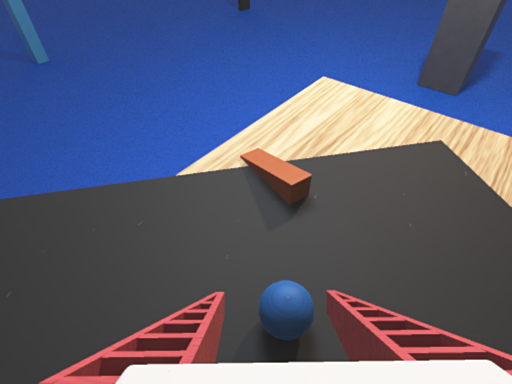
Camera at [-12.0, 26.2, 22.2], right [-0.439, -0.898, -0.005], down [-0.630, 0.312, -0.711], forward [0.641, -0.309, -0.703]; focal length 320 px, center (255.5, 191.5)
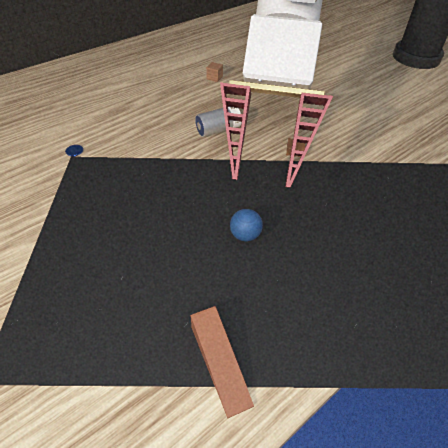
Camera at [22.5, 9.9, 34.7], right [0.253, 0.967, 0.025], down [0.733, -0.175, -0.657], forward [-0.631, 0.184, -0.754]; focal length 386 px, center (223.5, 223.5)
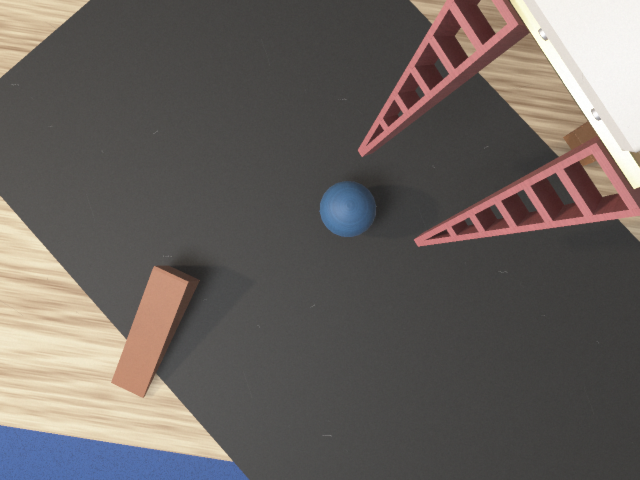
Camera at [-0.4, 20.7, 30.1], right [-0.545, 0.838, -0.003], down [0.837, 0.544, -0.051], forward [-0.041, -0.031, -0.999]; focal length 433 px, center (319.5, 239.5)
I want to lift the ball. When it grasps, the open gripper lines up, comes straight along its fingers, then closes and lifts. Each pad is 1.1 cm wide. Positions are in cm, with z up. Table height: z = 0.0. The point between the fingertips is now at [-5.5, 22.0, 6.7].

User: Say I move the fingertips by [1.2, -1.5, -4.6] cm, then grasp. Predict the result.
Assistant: It's held firmly, and lifts cleanly.

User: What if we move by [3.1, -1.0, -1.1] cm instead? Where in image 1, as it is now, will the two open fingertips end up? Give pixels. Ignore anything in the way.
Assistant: [221, 261] and [307, 259]

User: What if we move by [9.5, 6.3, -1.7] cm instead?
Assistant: [87, 234] and [164, 233]
